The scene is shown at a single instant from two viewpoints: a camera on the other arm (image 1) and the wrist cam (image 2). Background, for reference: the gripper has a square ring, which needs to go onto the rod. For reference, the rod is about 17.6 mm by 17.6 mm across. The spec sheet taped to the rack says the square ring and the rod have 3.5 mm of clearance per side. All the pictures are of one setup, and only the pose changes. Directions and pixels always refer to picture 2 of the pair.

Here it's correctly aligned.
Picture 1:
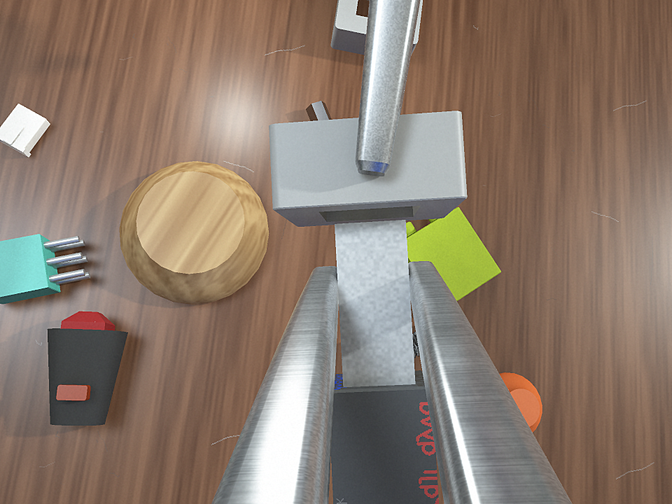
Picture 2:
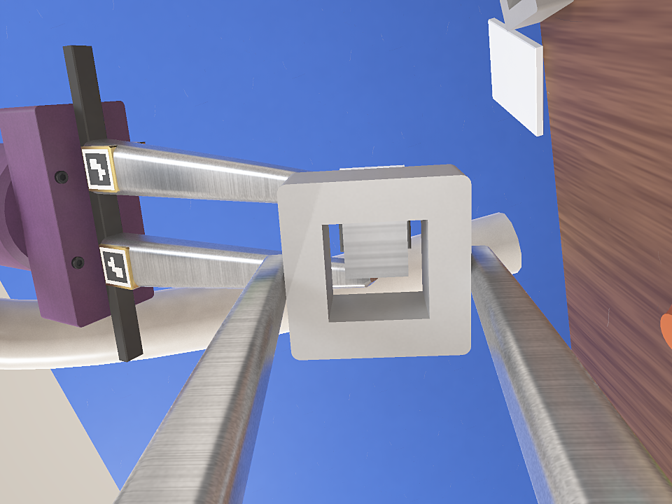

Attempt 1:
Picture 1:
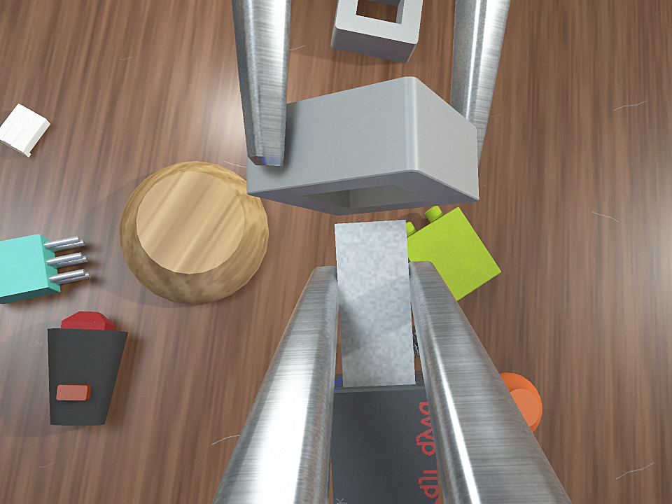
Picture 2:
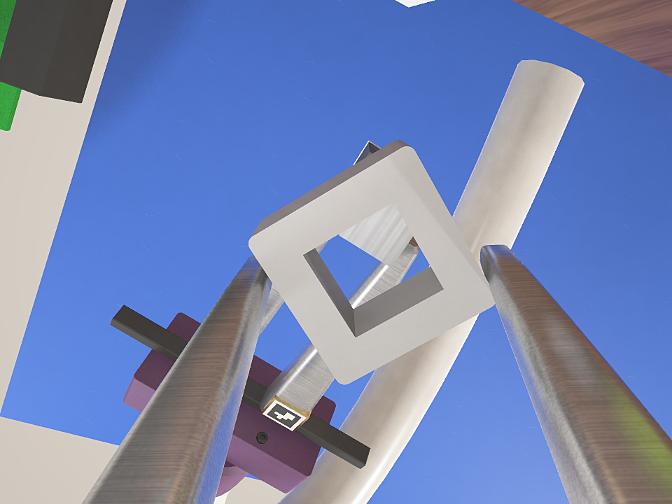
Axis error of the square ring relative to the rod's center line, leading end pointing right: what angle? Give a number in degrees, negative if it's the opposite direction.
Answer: -3
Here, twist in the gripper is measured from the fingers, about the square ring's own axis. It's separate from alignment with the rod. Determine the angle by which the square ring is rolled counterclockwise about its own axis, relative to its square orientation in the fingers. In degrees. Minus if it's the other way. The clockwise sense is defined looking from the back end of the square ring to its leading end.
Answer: 27
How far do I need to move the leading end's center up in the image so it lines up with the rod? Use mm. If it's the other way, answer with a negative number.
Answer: 5.4
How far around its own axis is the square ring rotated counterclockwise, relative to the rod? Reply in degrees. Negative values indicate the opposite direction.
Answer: -27
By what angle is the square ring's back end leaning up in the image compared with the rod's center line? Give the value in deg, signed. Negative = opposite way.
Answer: 1
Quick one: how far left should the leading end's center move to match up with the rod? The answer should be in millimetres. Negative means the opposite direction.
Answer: -3.4
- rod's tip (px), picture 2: x=382, y=226
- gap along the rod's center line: 6.3 mm

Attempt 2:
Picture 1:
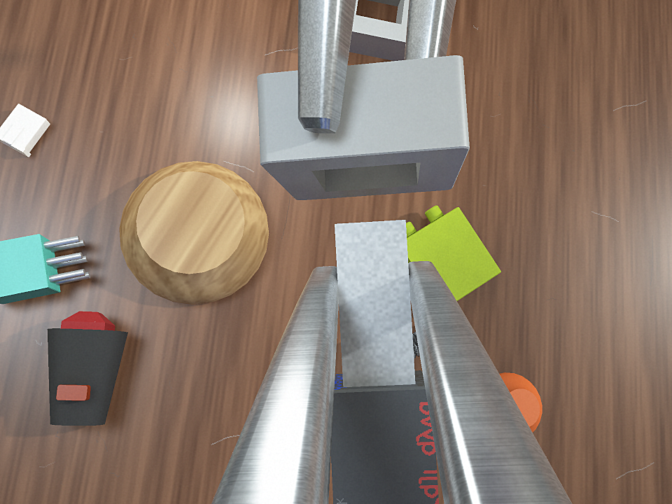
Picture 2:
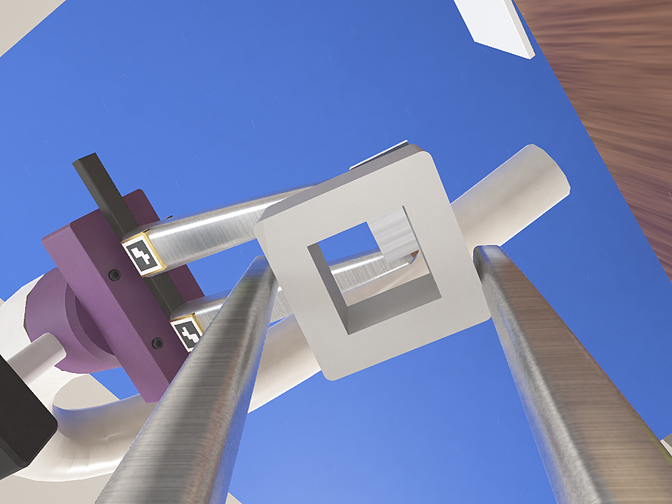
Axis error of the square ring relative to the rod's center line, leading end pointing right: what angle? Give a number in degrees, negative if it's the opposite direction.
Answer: -2
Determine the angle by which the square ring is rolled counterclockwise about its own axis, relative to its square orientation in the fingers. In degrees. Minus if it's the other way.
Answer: 20
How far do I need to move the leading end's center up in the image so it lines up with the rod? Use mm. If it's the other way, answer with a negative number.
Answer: 4.7
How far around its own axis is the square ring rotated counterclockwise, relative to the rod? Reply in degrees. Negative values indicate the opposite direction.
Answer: -3
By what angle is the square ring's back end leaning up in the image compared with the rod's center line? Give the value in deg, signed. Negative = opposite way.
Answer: 1
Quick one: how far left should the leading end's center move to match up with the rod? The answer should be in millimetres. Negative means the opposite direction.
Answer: -8.9
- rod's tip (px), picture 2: x=402, y=224
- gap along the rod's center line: 10.5 mm
